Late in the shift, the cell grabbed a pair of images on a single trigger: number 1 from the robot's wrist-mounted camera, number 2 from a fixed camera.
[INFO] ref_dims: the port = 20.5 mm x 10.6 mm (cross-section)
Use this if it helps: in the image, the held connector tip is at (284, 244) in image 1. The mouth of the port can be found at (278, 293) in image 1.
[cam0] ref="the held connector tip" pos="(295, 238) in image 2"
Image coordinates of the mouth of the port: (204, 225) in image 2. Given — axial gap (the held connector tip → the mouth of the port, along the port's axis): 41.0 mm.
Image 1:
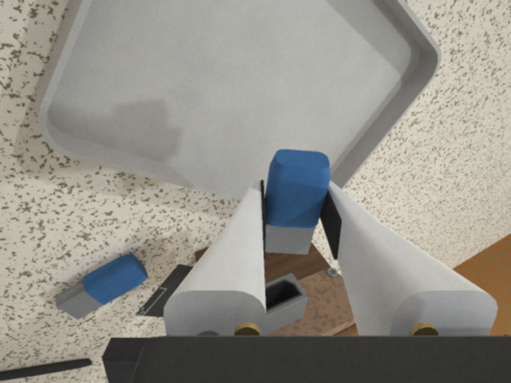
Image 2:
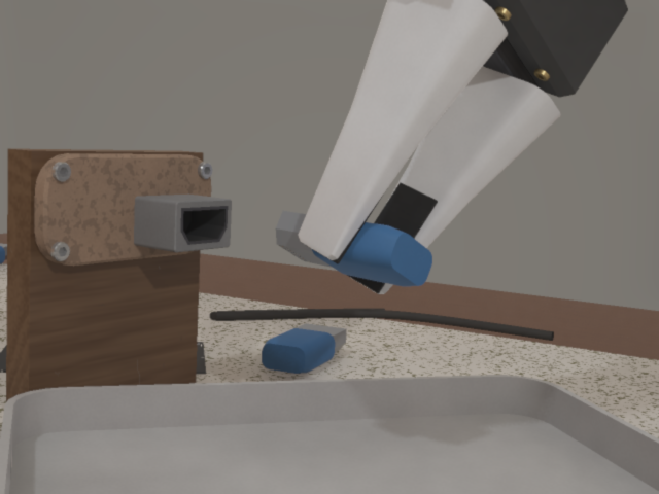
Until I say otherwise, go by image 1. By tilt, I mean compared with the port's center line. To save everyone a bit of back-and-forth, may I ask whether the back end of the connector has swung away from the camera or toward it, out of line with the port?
Away
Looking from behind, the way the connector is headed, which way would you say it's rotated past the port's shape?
Clockwise.
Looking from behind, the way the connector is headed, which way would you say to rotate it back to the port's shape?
Counterclockwise.
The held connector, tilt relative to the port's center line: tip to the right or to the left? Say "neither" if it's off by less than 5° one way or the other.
neither
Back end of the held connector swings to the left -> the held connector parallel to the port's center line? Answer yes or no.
yes
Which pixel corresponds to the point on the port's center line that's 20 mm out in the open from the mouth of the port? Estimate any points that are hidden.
(280, 271)
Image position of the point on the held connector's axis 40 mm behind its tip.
(299, 174)
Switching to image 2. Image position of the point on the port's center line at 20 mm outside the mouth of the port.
(247, 231)
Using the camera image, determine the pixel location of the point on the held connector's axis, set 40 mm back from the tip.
(392, 256)
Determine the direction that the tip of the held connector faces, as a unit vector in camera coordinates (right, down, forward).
[-0.74, -0.14, 0.66]
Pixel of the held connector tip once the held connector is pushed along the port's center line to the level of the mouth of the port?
(204, 225)
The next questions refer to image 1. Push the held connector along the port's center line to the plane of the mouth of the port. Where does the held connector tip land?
(278, 293)
